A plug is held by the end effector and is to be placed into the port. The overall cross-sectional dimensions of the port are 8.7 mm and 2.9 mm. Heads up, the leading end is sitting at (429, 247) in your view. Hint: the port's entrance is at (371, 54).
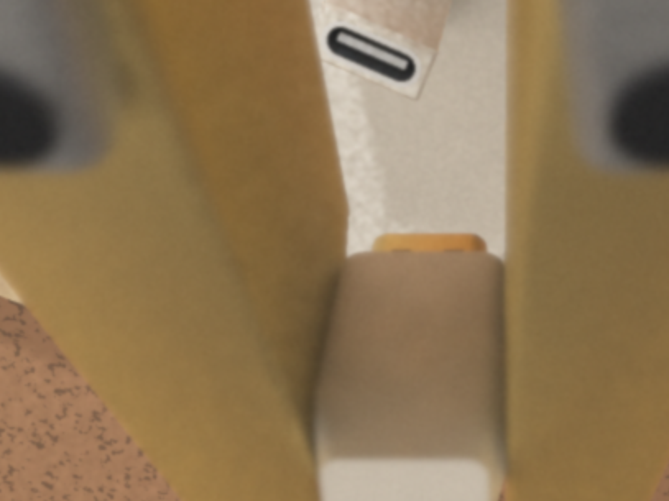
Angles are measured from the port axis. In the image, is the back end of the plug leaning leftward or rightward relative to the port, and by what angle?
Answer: Rightward, 2.7°
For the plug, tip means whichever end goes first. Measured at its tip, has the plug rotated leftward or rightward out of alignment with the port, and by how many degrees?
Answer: Leftward, 2.7°
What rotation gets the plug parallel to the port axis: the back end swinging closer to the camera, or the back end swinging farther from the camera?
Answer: farther
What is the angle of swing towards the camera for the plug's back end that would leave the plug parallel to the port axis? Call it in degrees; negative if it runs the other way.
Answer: -3.4
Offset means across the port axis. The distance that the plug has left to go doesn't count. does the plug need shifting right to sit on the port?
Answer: no
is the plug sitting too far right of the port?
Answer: yes
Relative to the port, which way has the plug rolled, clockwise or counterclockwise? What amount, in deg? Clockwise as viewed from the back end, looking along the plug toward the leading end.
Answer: counterclockwise, 23.4 deg
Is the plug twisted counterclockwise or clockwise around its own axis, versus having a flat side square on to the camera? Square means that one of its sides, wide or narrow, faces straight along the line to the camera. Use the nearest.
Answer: counterclockwise
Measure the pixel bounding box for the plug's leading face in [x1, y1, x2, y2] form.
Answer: [372, 231, 486, 262]
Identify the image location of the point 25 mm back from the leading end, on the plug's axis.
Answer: (409, 457)
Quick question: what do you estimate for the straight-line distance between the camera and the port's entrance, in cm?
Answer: 12.1 cm
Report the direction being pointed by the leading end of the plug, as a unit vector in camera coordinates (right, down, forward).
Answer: [0.00, -0.61, 0.79]
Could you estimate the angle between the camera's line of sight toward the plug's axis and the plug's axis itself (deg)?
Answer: 27.9 deg
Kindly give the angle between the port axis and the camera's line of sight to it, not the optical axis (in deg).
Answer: 23.6 deg
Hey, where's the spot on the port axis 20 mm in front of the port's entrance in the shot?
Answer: (335, 151)
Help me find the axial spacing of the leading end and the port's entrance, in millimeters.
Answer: 33.4 mm
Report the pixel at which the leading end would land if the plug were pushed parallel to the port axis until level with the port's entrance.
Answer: (468, 64)
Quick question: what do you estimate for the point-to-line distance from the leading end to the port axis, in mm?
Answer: 9.0 mm
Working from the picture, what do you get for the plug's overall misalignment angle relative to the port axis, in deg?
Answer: 4.4 deg
